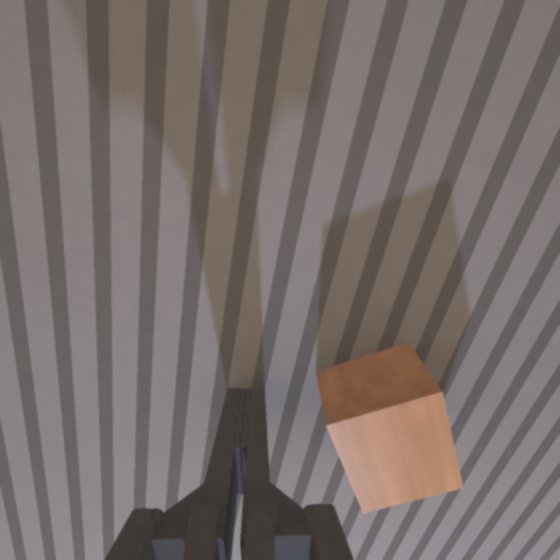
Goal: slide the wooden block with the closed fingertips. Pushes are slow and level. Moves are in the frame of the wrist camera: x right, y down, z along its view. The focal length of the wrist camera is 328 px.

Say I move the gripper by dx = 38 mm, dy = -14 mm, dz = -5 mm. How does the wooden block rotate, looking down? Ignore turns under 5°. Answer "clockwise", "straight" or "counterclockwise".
clockwise

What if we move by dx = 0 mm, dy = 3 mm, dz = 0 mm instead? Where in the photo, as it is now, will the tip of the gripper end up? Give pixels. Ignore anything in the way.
(247, 418)
